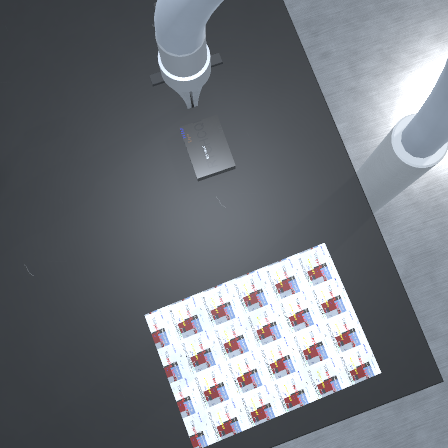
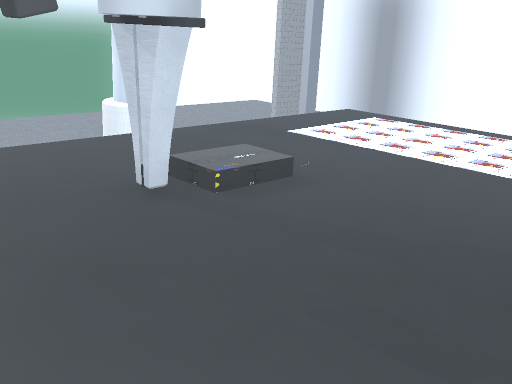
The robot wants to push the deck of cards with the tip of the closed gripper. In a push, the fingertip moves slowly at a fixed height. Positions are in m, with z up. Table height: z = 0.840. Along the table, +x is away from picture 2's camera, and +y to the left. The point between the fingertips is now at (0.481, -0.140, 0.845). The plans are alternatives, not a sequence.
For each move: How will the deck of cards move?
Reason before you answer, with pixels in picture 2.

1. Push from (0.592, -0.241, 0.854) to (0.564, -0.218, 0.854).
Center of mass: (231, 165)
Path: (278, 149) to (254, 154)
Looking along the push, its line passes 0.001 m right of the center of mass.
That leaves almost no lever to turn it.
Answer: It slides along with almost no turn.

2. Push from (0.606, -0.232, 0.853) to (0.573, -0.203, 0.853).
Center of mass: (231, 165)
Path: (268, 146) to (238, 152)
Looking along the push, its line passes 0.020 m right of the center of mass.
Pushing on the right turns it counterclockwise.
Answer: It slides, and turns counterclockwise by about 10° (seen from above).
